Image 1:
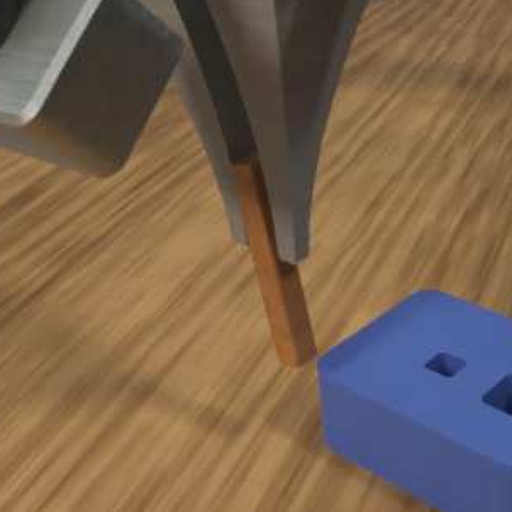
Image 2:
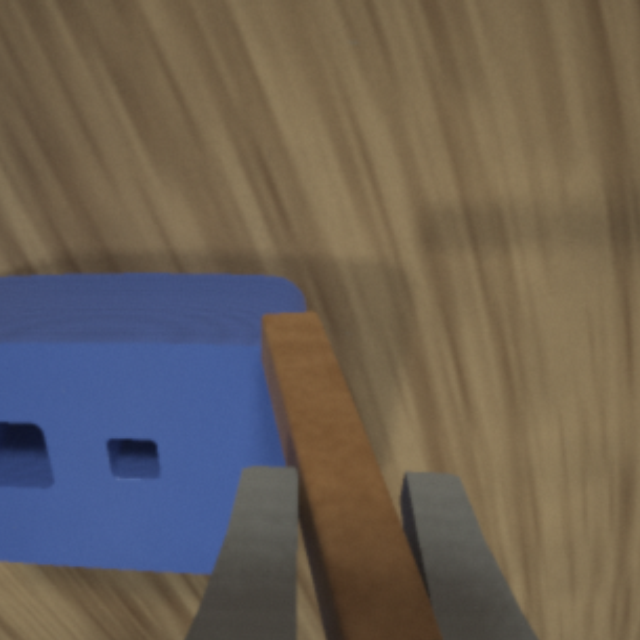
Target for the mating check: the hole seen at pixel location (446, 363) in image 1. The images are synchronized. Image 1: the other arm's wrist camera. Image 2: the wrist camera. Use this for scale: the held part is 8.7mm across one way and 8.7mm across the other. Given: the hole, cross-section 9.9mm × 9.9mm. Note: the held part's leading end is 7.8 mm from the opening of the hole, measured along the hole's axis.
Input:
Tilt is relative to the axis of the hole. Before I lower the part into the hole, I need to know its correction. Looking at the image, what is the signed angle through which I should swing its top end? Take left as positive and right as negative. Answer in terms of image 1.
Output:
-7°

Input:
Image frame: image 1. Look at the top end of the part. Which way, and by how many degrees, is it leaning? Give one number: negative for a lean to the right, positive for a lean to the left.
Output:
+7°

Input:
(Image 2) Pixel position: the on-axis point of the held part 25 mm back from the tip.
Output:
(320, 435)

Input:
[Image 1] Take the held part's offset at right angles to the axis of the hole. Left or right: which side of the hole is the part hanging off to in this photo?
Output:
left

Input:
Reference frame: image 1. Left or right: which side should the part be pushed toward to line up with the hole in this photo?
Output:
right

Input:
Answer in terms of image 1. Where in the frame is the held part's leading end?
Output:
(298, 358)

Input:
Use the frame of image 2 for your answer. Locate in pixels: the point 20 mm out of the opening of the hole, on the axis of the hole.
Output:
(112, 534)

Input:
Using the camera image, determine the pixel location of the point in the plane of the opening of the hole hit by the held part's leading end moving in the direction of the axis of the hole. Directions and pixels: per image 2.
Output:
(290, 314)

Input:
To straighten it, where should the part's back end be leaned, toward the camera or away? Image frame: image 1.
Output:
It should be leaned toward the camera.

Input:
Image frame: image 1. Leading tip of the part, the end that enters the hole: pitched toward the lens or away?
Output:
Toward the lens

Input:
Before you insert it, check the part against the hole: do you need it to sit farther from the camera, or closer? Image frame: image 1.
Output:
Farther

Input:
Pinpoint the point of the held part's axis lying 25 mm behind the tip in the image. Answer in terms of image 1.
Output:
(279, 279)

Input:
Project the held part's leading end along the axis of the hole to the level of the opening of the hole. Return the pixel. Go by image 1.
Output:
(300, 379)

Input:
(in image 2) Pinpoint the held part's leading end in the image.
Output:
(289, 337)

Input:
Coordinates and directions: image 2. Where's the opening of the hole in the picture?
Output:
(133, 460)

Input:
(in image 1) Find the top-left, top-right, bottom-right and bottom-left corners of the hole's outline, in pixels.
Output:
(422, 365), (442, 350), (469, 361), (449, 378)

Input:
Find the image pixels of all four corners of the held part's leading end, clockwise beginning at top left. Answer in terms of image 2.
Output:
(261, 314), (319, 311), (316, 360), (260, 363)
